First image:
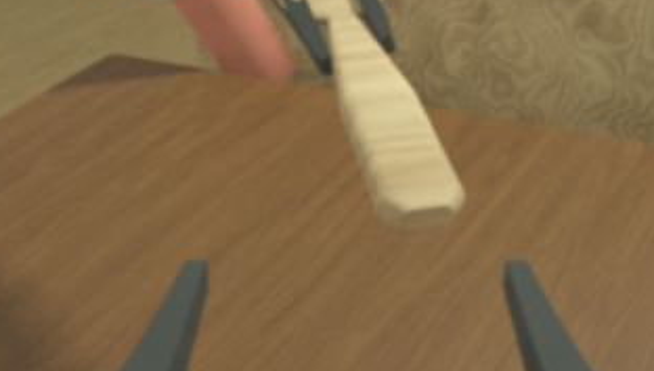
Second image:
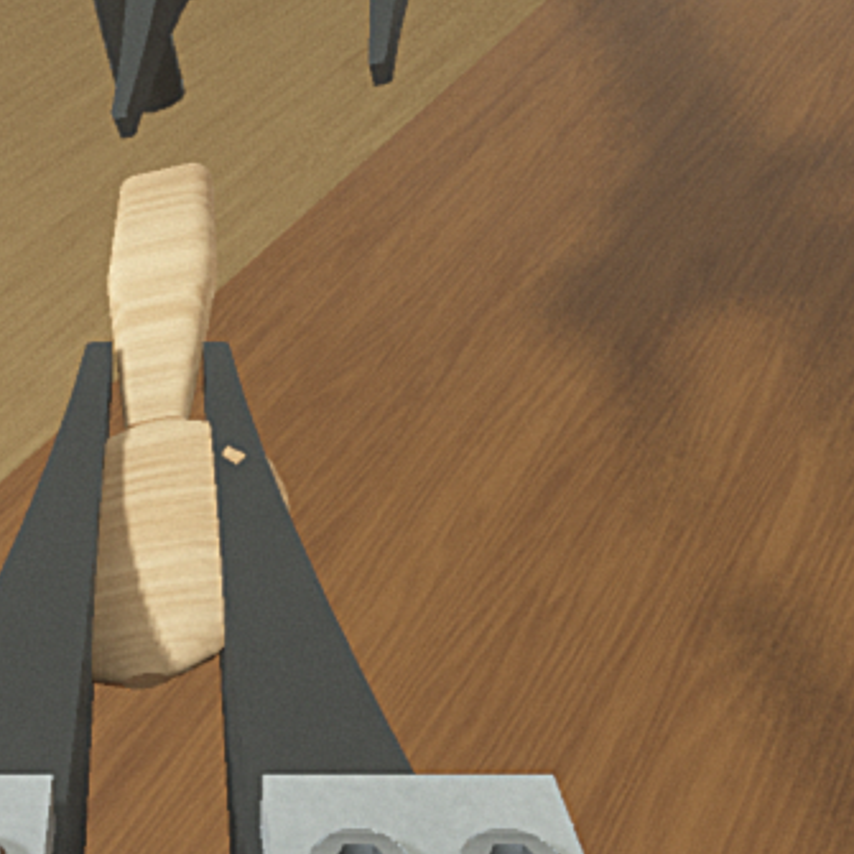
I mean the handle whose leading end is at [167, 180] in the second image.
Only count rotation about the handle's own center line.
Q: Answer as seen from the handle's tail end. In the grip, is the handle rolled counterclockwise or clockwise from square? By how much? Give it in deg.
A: 14° counterclockwise
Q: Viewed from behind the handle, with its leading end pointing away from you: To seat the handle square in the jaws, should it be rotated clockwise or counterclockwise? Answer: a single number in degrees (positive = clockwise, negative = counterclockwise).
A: 14
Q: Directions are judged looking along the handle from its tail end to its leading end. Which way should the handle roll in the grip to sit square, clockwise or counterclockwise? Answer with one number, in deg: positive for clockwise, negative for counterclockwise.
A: 14
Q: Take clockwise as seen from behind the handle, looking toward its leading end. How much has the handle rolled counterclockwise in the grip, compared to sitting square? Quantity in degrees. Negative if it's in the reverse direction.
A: 14
